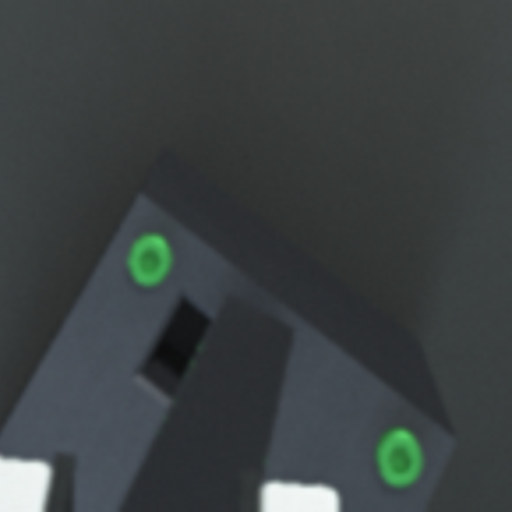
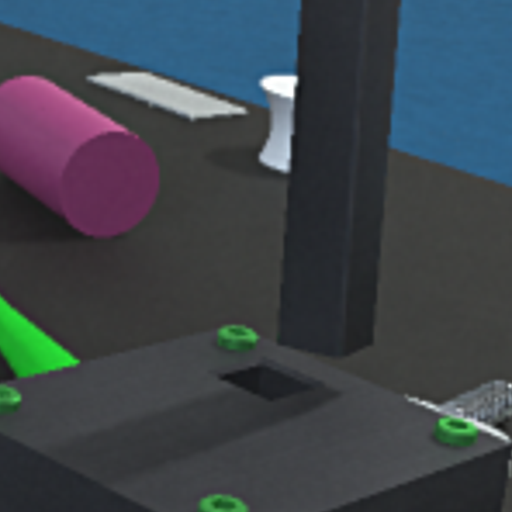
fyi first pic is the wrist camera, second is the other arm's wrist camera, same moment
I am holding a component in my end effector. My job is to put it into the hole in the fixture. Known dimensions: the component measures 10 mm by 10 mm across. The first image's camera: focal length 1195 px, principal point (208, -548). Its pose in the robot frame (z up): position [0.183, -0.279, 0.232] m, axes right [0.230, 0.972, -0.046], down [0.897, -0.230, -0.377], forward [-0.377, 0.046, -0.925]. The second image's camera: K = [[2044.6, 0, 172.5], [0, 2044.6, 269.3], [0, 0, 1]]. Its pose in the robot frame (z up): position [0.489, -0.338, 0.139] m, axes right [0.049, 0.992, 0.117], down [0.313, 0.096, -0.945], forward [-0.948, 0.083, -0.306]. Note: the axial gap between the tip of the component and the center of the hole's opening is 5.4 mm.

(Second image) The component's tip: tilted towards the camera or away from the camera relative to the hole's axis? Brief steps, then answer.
If it were straight, the component would be seen about 71° from end-on
It's seen about 74° from end-on
Its tail end leans 74 - 71 = 3° away from the camera, so its tip points towards the camera
So: towards
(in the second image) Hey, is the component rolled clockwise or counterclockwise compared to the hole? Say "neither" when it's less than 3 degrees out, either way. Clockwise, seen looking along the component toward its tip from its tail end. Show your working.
Across its tip, its midline runs from (293, 336) to (357, 351)
Matched to the hole, that would run from (296, 335) to (354, 352)
So it's rolled about 11° counterclockwise
So: counterclockwise
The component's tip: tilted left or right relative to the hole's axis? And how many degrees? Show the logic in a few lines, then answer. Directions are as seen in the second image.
Tip at (325, 343)
30 mm back along its center line: (341, 126)
If it were straight, that would be at (357, 130)
The difference has a component of 15.9 px left
At about 7.63 px/mm, that's 15.9 / 7.63 = 2.1 mm
Its tail end leans asin(2.1 / 30) = 4° that way, so its tip points right
So: right, 4 degrees
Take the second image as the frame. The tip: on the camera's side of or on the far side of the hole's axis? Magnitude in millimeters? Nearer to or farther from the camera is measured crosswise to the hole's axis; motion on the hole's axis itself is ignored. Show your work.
The second image: tip at (325, 343), hole at (266, 378)
The first image: tip at (246, 353), hole at (193, 363)
Let g be the gap along the axis, d the offset away from the second image's camera, and s the offset to the right in the second image
s ≈ 7.2 mm
In the second image it looks 5.7 mm out along the axis: 0.94 g + 0.35 d = 5.7
In the first image it looks -2.4 mm out along the axis: 0.27 g - 0.93 d - 0.27 s = -2.4
Solving: g = 5.3 mm, d = 2.0 mm
So: far side, 2.0 mm
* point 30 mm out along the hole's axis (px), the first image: (177, 453)
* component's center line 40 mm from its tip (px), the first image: (209, 459)
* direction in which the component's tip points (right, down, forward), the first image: [0.12, 0.42, 0.90]
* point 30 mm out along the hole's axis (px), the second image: (296, 165)
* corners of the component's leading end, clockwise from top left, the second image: (274, 344), (310, 329), (374, 343), (340, 359)
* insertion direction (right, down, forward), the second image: [-0.12, 0.94, 0.31]
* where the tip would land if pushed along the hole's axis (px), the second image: (319, 380)
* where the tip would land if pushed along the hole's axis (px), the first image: (247, 340)
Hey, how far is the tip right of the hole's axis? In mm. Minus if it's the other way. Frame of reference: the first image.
7.1
